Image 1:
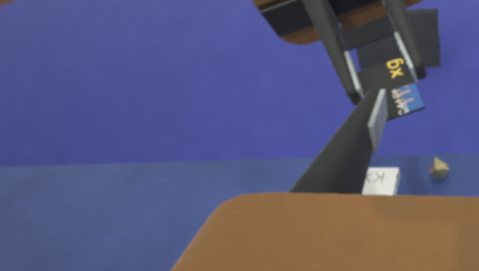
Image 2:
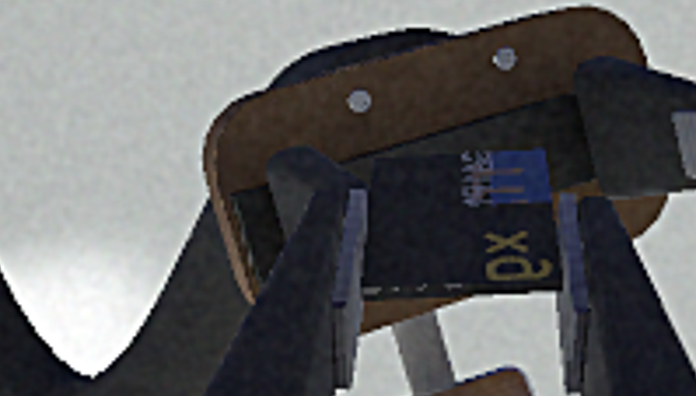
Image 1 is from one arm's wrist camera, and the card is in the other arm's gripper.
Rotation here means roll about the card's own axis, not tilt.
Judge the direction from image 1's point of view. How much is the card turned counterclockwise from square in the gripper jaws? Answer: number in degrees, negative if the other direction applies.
-4
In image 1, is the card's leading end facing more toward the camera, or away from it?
Toward
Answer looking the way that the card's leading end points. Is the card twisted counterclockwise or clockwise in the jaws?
Counterclockwise
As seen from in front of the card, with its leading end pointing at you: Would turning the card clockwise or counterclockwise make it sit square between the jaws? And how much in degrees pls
4° counterclockwise
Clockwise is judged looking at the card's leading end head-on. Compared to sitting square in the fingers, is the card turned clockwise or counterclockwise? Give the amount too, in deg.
4° clockwise
